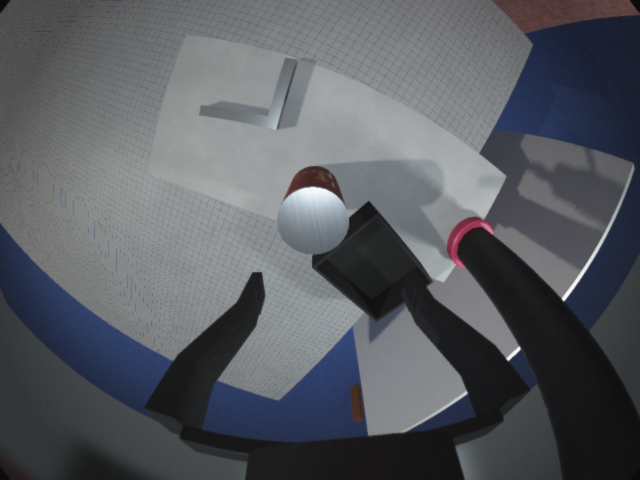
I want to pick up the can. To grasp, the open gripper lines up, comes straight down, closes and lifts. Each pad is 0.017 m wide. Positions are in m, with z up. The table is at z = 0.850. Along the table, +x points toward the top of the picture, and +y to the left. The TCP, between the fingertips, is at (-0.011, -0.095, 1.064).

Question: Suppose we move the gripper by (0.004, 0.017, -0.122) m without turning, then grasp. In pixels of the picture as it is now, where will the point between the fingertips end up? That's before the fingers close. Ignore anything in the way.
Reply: (310, 208)

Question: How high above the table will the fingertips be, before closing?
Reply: 0.092 m

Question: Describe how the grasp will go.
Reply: It's held firmly, and lifts cleanly.

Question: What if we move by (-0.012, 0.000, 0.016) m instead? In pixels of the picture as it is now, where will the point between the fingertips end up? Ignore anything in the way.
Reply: (336, 318)

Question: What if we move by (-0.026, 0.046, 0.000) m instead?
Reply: (261, 315)

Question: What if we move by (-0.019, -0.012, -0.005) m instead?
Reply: (351, 302)

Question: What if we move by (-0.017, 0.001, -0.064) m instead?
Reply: (328, 255)

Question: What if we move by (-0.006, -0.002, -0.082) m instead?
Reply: (331, 234)

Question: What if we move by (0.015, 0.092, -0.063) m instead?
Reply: (217, 221)

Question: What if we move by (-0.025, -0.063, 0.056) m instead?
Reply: (456, 378)
